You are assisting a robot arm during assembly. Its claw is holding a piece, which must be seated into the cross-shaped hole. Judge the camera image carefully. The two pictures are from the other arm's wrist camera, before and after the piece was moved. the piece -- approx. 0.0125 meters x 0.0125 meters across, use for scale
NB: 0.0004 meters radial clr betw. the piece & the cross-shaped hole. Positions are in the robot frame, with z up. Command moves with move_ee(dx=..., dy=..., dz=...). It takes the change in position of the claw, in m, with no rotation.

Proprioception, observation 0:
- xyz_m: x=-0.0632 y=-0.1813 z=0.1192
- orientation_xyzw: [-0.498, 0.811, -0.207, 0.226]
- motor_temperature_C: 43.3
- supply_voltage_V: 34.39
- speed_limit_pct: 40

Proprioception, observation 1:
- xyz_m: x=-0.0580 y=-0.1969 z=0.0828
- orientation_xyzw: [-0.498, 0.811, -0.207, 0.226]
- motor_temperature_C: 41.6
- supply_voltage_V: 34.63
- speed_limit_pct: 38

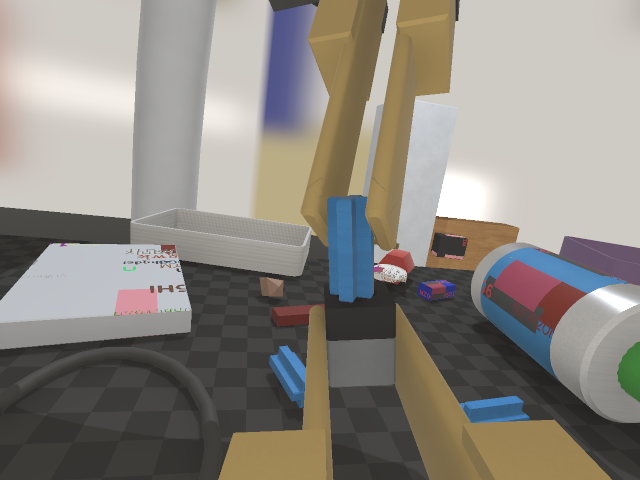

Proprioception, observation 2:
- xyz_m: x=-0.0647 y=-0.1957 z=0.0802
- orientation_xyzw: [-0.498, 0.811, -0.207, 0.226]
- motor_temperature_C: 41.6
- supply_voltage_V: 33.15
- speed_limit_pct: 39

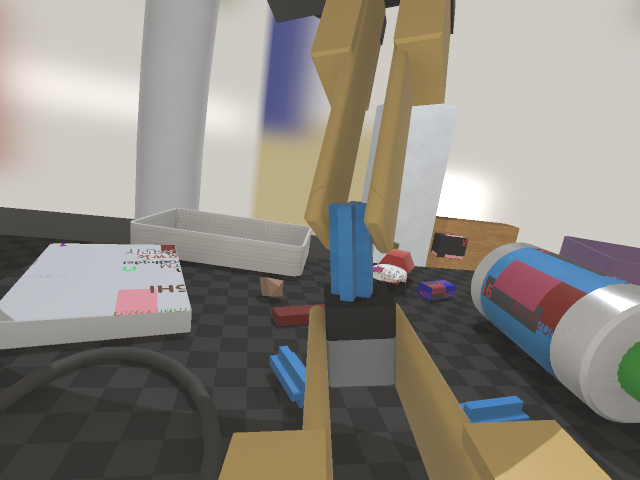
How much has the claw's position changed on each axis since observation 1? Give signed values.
x=-0.0067 y=0.0012 z=-0.0026
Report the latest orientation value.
[-0.498, 0.811, -0.207, 0.226]
